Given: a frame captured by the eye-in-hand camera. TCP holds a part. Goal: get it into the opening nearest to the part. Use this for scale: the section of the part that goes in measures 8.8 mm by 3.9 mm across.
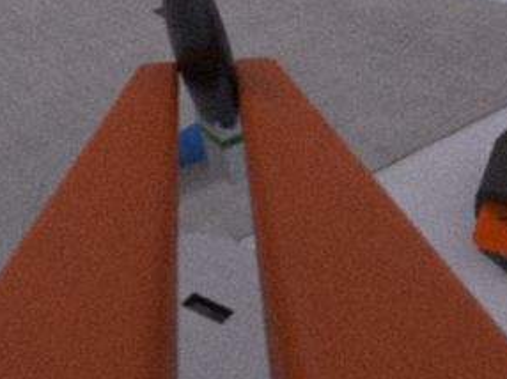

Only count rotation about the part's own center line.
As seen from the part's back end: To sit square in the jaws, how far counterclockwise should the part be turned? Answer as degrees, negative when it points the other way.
-25

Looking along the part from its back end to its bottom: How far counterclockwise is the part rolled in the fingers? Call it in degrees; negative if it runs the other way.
25
